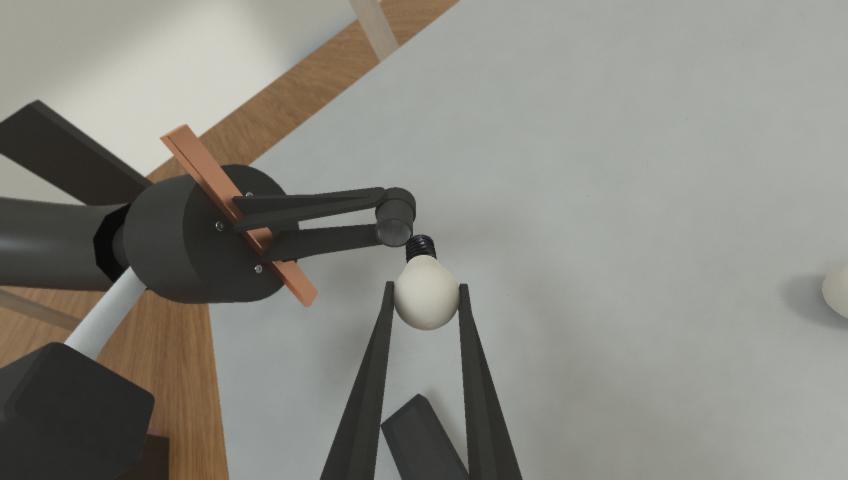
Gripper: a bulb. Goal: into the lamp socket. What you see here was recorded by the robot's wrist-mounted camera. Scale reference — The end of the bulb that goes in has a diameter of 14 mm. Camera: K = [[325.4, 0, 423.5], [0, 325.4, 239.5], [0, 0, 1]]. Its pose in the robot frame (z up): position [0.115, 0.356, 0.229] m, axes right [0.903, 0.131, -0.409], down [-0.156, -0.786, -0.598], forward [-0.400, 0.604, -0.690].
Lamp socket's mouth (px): (394, 233)
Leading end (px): (419, 244)
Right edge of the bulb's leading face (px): (433, 244)
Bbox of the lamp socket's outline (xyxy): [377, 220, 410, 245]
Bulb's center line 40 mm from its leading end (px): (429, 315)
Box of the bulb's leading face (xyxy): [405, 233, 433, 254]
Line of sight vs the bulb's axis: 44 deg
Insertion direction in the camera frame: [-0.03, -0.64, 0.77]

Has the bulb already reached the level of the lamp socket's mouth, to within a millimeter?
Yes
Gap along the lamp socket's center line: 0.9 mm
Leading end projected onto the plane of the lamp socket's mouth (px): (419, 243)
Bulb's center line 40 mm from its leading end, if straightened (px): (421, 312)

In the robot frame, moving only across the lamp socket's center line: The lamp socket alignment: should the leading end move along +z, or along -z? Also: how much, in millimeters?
+z, 10.5 mm

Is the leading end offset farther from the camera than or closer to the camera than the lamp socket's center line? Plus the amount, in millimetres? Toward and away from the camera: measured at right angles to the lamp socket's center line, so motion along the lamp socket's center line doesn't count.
Farther, 5.7 mm

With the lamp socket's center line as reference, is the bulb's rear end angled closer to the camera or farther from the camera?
Farther

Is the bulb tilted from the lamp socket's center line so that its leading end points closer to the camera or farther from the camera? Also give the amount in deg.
Closer, 3 deg

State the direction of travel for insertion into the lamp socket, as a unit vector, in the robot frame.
[-0.23, 0.96, -0.14]

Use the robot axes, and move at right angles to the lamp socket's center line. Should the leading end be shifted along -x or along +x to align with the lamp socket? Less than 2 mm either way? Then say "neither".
-x

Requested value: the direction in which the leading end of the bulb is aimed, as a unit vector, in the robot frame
[-0.28, 0.96, -0.06]

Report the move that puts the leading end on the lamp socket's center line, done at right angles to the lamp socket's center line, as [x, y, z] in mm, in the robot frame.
[-8.1, -0.4, 10.5]

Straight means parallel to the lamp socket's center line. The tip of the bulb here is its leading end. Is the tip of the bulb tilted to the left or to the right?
The tip is tilted to the left.

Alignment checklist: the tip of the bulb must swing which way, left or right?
right
